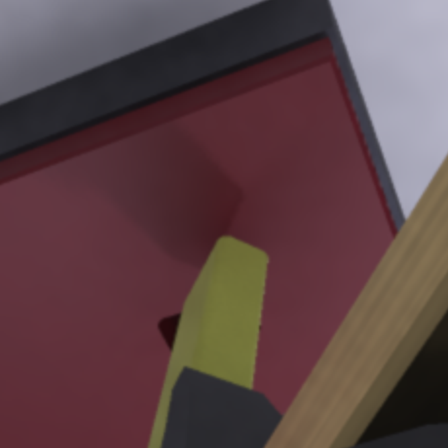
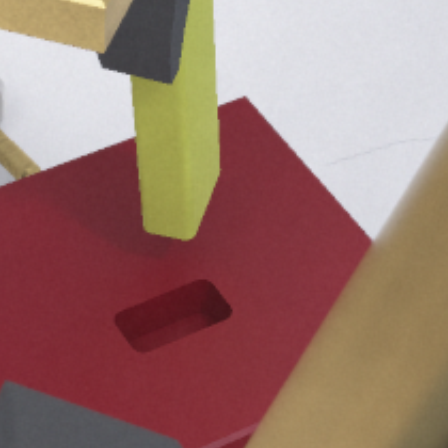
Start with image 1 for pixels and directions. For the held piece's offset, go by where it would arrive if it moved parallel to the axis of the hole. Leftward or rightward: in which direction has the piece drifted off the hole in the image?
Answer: Rightward
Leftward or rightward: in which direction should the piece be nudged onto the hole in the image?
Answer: Leftward
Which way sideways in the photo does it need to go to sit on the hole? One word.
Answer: left
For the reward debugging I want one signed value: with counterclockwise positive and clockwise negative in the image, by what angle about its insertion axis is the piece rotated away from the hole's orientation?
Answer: 43°
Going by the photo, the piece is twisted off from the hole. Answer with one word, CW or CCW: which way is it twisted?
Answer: CCW
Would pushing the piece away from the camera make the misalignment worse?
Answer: No
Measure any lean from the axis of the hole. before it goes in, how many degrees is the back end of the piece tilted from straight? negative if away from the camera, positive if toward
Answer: -2°
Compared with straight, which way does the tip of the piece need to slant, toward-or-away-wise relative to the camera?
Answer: Away from the camera
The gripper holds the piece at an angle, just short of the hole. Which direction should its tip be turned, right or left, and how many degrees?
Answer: Left, 4 degrees
